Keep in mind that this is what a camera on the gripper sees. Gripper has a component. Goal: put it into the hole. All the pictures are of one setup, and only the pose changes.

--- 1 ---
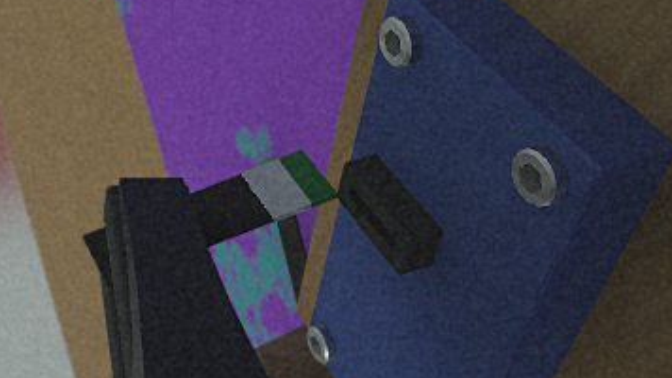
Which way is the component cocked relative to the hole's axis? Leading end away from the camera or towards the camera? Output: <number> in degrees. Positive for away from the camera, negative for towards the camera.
-7
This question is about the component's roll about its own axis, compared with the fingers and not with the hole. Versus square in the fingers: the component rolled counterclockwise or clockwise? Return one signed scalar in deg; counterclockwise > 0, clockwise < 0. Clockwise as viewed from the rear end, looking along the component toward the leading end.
0
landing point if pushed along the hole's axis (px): (323, 171)
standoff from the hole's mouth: 0.7 mm

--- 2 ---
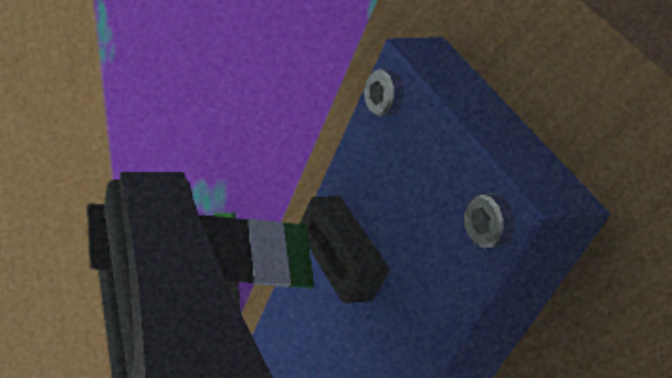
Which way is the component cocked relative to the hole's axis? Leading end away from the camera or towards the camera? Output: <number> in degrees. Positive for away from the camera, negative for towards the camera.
2
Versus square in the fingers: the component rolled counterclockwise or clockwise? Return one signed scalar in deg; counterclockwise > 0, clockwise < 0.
-25
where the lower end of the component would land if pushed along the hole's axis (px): (321, 255)
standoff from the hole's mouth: 2.3 mm

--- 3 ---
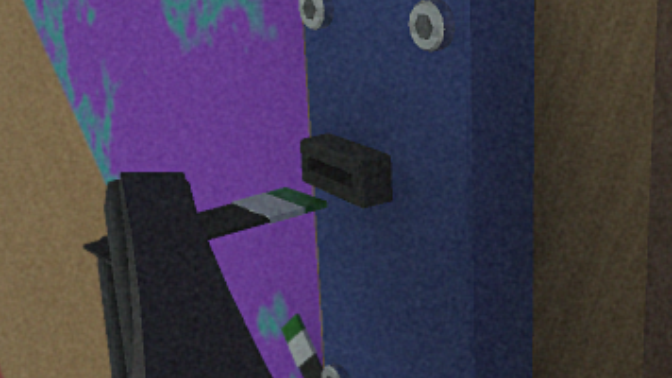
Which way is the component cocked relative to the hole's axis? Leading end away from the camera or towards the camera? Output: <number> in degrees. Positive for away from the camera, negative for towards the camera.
5
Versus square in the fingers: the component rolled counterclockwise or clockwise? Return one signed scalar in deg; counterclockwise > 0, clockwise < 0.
29
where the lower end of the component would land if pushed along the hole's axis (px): (322, 192)
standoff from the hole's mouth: 2.8 mm

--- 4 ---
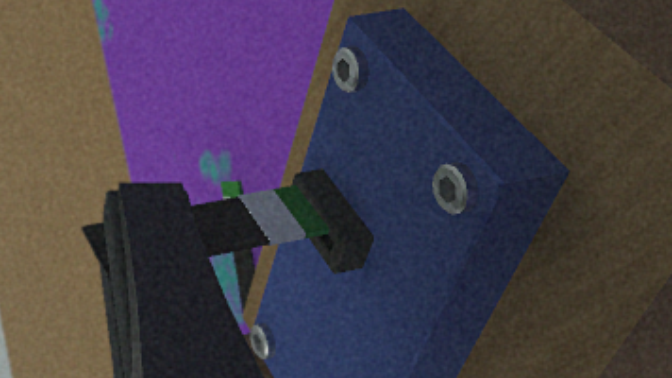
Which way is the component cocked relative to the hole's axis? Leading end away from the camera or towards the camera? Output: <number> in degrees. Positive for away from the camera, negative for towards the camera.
3
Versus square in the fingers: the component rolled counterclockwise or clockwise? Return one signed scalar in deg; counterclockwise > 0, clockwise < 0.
0
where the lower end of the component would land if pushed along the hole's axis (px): (326, 205)
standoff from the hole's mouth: 2.6 mm

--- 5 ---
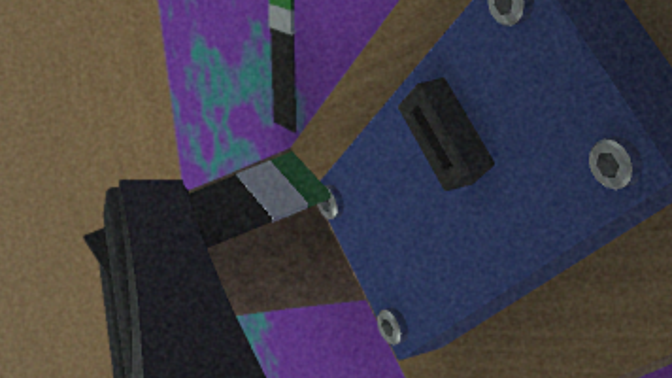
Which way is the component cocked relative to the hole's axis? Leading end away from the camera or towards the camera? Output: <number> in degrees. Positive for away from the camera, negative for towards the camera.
-2
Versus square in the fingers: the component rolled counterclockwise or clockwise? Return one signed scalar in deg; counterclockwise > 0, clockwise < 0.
-1
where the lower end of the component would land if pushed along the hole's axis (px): (438, 141)
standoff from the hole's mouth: 22.2 mm

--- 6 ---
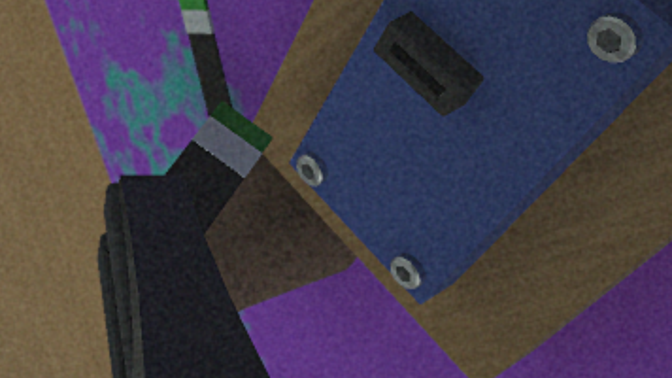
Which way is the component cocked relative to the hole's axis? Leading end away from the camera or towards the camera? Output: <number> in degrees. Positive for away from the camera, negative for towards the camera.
9
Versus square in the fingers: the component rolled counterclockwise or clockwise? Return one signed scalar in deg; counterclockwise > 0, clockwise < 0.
-20
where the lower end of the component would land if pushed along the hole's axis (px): (364, 60)
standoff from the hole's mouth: 26.5 mm

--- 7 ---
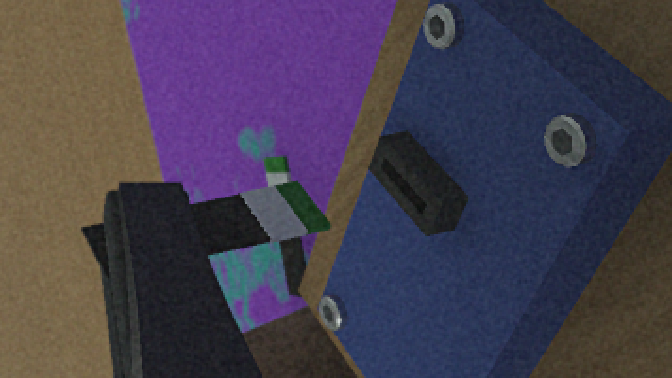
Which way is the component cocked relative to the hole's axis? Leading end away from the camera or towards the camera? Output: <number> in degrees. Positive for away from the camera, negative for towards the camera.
0
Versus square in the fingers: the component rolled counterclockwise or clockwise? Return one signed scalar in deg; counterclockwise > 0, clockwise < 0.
0
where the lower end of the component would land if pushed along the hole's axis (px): (401, 185)
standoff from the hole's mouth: 15.3 mm

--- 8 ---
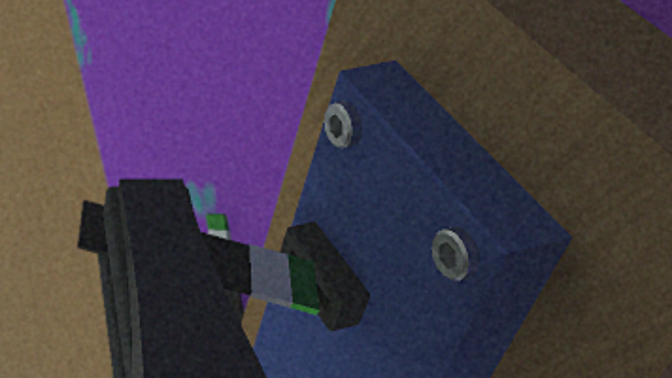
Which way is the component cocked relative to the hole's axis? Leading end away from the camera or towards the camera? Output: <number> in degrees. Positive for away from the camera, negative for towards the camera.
-6
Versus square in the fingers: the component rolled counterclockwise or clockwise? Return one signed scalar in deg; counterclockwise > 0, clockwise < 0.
3
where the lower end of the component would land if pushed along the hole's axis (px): (334, 283)
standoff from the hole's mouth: 3.2 mm
